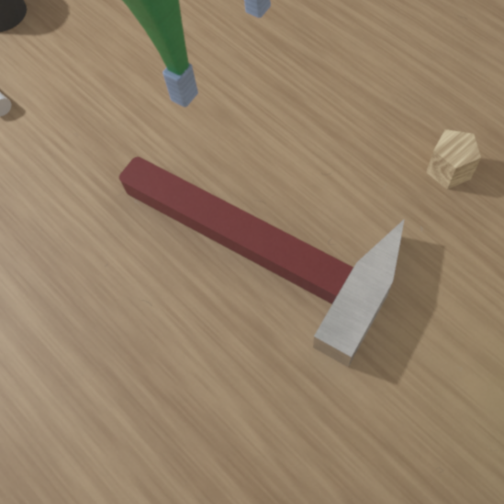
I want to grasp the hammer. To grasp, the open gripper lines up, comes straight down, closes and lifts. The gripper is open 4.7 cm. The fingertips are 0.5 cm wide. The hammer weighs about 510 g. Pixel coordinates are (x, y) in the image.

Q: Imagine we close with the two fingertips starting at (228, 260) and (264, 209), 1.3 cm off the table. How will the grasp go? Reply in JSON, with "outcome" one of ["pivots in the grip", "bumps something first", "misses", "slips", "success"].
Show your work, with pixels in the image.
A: Way in: clear.
The fingers overlap it by 0.7 cm from their tips.
Width at the pads: 2.3 cm
Once gripped, the pads press on it head-on.
Weight: about 510 g
Center of mass: (346, 291), 8.2 cm horizontally from the middle of where it's gripped
That's more twist than the pads can resist.
Answer: {"outcome": "pivots in the grip"}
